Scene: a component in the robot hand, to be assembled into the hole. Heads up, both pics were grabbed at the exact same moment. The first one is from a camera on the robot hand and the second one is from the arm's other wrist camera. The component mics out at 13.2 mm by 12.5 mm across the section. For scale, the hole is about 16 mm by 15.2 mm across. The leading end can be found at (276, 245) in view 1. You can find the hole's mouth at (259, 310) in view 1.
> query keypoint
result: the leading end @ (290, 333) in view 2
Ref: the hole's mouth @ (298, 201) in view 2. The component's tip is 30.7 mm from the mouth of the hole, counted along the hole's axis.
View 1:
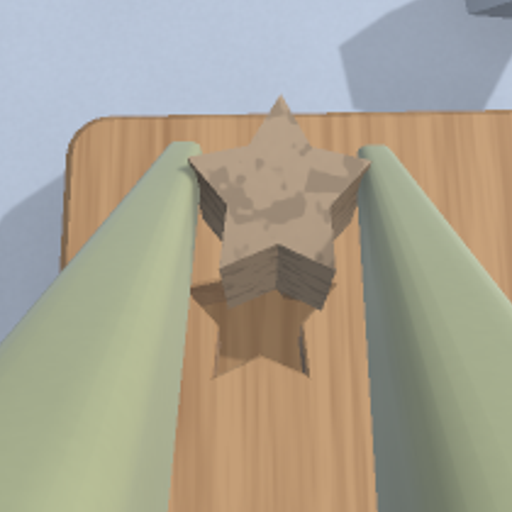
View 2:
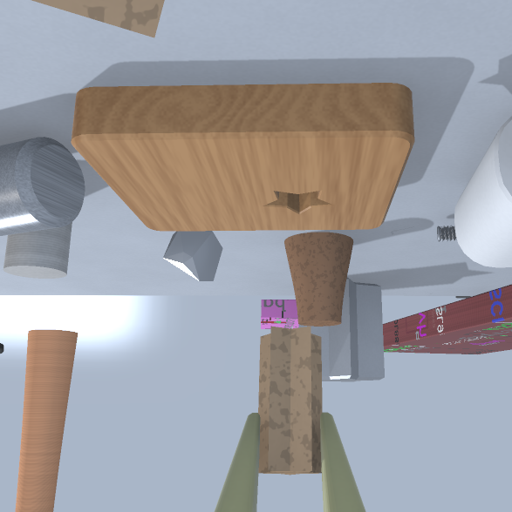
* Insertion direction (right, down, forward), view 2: [0.00, -0.97, 0.26]
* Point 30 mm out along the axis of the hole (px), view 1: (257, 221)
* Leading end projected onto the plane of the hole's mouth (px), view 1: (275, 332)
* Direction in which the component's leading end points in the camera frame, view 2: [0.00, -0.91, 0.41]
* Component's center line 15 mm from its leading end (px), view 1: (277, 218)
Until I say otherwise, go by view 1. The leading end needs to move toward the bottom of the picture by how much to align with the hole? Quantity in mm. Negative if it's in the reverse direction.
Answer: -2.4
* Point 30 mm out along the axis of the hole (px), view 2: (298, 331)
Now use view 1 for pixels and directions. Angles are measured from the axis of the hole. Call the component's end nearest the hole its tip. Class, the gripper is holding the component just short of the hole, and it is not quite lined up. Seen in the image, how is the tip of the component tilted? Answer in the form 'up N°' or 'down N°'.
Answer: up 9.3°
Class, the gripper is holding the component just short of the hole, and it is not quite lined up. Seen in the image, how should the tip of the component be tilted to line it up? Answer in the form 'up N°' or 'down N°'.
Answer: down 9.3°
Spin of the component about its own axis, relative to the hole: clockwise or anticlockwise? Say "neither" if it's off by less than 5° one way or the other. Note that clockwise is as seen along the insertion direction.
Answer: neither
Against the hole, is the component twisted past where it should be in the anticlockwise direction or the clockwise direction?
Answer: clockwise
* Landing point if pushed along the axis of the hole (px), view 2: (290, 198)
